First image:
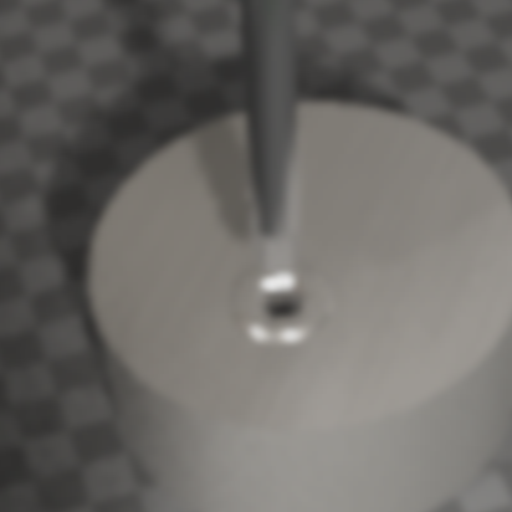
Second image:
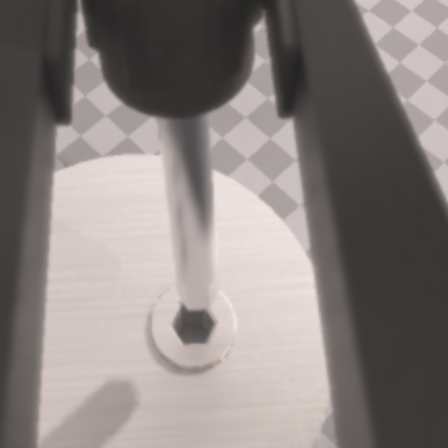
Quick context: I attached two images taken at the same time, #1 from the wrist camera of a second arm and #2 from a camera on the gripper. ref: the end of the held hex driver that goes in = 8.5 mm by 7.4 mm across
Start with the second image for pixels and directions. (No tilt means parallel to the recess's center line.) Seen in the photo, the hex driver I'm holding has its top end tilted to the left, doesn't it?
Yes
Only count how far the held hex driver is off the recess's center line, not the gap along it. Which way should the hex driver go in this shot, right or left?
It should go left.
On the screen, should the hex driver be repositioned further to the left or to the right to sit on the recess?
It should be repositioned further to the left.
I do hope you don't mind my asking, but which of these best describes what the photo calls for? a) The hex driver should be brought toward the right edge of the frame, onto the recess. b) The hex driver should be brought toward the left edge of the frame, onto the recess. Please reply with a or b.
b
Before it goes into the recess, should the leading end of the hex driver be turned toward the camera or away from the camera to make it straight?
away
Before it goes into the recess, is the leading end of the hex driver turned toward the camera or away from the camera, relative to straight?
toward
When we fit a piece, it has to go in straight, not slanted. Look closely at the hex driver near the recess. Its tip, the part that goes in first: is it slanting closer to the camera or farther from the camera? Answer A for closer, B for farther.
A
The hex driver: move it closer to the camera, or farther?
Closer
